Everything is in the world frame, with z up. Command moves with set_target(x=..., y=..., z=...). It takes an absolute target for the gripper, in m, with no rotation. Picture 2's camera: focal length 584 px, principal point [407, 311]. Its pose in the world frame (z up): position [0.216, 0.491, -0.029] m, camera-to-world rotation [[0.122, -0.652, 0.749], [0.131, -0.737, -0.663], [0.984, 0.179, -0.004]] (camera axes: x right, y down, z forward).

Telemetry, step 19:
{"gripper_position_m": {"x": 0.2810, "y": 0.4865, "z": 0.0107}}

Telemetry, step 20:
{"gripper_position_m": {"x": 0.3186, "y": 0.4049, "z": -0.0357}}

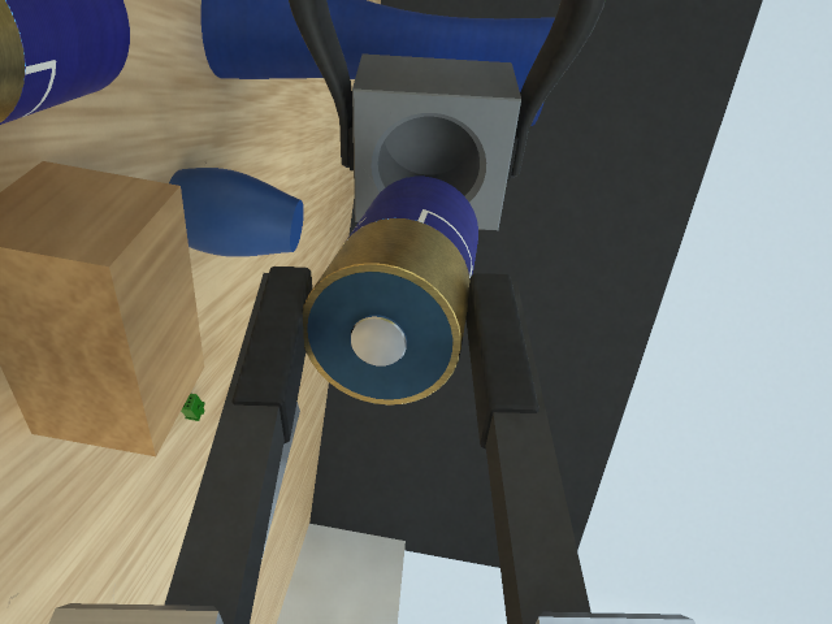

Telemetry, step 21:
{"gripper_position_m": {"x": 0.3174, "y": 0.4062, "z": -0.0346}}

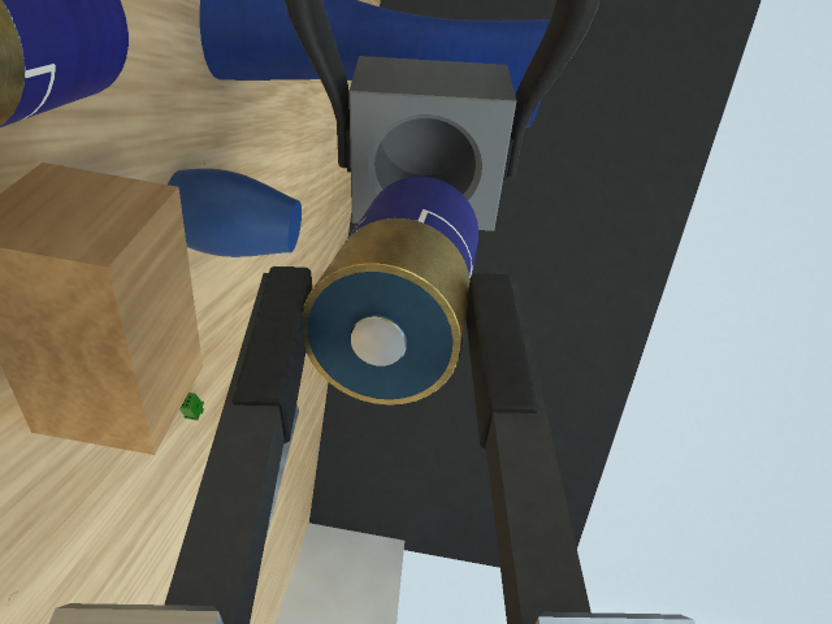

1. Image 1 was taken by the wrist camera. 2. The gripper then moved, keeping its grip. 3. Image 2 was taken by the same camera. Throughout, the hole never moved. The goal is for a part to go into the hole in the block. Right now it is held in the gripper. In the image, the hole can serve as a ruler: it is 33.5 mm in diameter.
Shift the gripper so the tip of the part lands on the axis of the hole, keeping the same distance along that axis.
set_target(x=0.3174, y=0.4090, z=-0.0346)
